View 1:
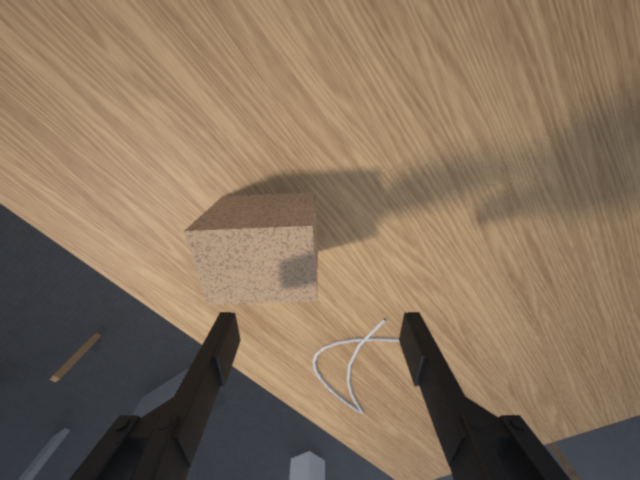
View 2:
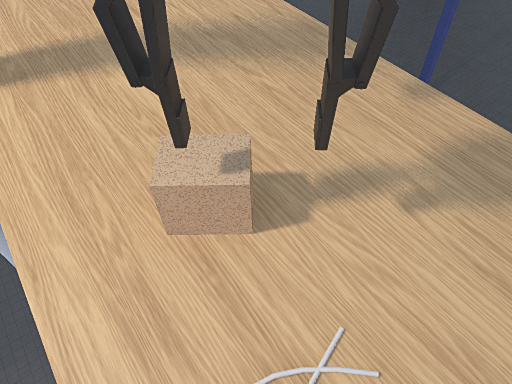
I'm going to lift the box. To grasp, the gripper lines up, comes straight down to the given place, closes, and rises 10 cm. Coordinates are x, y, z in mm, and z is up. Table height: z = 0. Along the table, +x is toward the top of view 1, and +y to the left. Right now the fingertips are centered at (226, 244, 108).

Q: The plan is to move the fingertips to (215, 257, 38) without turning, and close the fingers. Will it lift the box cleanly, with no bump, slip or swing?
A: No

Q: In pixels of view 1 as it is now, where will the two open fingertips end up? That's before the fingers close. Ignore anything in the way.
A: (248, 272) and (359, 272)

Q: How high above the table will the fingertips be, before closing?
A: 38 mm

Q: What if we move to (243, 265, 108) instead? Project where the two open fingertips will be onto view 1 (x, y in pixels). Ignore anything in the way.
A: (194, 304) and (365, 304)

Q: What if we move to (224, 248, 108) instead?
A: (231, 330) and (392, 330)

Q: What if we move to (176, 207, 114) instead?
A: (303, 391) and (448, 391)

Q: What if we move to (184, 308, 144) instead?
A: (107, 439) and (285, 439)

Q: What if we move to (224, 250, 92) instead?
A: (235, 309) and (382, 309)

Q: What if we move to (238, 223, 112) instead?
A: (271, 315) and (443, 315)

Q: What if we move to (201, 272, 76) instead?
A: (217, 318) and (344, 318)

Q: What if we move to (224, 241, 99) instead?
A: (247, 318) and (400, 318)
